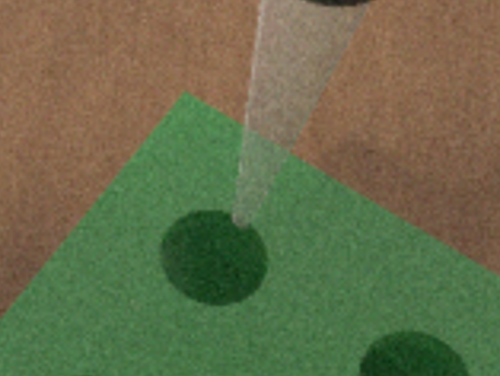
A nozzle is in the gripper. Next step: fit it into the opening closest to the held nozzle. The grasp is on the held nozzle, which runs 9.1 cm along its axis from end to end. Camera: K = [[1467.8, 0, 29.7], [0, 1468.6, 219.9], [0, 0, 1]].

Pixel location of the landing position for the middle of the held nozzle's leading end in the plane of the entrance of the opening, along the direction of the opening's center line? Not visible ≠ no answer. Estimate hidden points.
[228, 261]
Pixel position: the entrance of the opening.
[214, 256]
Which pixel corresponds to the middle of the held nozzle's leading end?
[241, 219]
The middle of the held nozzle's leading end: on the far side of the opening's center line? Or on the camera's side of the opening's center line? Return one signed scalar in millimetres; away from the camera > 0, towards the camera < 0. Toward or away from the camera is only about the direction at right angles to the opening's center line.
0
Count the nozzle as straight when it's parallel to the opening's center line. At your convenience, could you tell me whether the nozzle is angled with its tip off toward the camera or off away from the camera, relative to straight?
Toward
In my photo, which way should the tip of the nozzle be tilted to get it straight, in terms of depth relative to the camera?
Away from the camera
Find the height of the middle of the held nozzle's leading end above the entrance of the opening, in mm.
11 mm
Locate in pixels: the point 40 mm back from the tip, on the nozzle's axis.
[309, 12]
